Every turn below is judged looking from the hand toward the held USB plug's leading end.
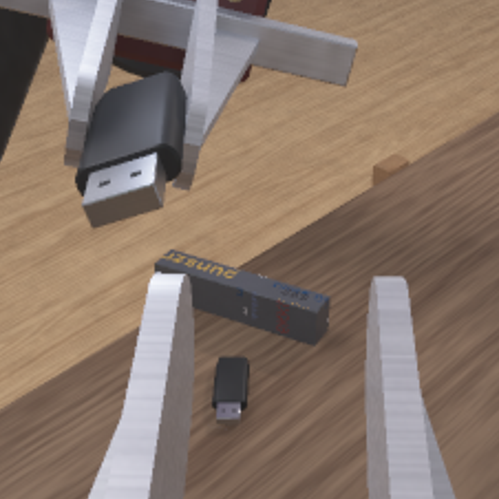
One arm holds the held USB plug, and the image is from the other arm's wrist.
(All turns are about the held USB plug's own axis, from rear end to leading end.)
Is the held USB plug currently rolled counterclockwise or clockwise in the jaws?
clockwise
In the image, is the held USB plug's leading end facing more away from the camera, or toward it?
toward
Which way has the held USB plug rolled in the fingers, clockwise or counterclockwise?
clockwise
